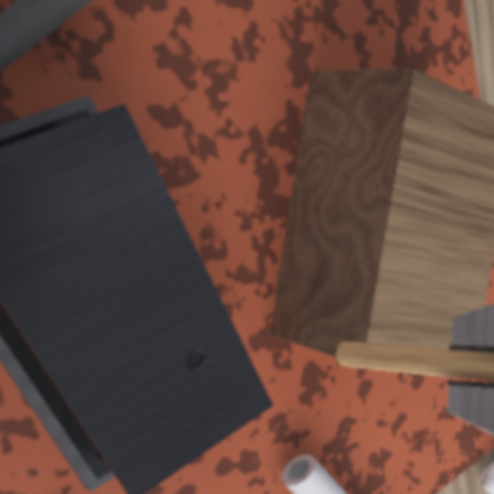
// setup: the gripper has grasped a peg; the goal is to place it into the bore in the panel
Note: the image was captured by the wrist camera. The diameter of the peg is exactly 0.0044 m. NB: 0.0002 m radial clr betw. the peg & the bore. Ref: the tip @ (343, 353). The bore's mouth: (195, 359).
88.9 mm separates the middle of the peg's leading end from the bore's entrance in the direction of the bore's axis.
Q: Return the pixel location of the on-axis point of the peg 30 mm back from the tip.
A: (476, 365)
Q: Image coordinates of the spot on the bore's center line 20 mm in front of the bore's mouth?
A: (233, 371)
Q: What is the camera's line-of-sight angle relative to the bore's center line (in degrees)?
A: 28 degrees
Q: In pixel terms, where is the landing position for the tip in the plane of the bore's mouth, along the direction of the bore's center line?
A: (129, 301)
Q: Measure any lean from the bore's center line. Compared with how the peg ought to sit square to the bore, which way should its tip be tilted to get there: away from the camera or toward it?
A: Away from the camera
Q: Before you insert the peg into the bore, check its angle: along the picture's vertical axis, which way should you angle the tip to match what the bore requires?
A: Up
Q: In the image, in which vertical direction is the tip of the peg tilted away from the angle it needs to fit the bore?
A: Down
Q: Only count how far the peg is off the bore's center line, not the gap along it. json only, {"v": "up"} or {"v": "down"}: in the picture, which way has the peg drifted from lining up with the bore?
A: {"v": "up"}
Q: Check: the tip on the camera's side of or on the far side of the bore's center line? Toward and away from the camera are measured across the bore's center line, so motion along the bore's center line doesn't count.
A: camera's side
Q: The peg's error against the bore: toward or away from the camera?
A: Toward
